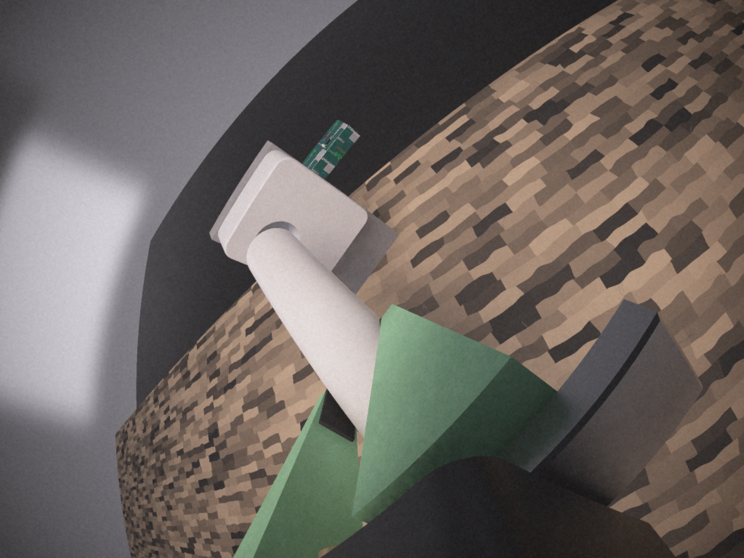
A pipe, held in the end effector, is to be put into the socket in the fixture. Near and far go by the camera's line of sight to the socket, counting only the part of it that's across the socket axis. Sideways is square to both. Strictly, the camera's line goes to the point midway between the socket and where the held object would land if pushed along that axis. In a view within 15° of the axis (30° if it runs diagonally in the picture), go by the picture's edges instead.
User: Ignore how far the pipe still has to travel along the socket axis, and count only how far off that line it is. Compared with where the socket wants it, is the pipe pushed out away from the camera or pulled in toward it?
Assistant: Pulled in
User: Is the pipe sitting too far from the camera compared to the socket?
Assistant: No
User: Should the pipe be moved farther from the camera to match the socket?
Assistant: Yes
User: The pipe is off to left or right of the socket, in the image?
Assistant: Left
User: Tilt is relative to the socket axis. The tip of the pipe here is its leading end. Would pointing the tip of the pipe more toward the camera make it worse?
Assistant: No
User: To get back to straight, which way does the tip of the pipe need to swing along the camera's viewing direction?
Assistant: Toward the camera
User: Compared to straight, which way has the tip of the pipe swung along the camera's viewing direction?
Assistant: Away from the camera
